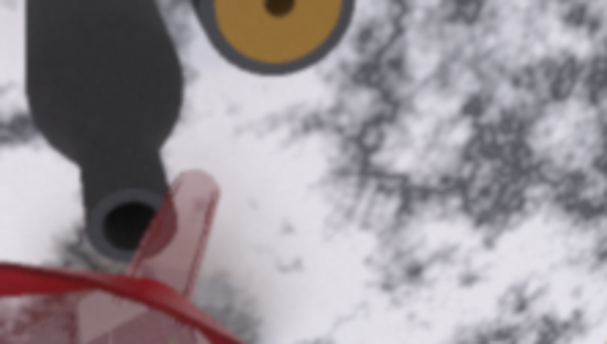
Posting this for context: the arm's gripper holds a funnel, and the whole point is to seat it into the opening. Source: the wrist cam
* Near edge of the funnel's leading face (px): (191, 169)
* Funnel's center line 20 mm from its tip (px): (168, 262)
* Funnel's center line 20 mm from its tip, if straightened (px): (220, 269)
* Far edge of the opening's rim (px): (138, 250)
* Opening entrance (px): (132, 226)
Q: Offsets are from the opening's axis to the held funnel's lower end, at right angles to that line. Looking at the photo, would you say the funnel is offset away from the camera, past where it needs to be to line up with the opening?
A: No
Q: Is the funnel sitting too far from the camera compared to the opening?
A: No
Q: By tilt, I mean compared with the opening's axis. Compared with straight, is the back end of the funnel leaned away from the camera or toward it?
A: Toward the camera
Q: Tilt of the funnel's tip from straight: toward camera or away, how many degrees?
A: Away, 7°
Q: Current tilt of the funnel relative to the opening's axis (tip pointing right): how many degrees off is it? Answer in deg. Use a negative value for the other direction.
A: +19
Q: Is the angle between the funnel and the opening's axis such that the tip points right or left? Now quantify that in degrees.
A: Right, 19°
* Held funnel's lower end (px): (195, 191)
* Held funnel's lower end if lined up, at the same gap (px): (139, 267)
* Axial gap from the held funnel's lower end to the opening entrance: 11.8 mm
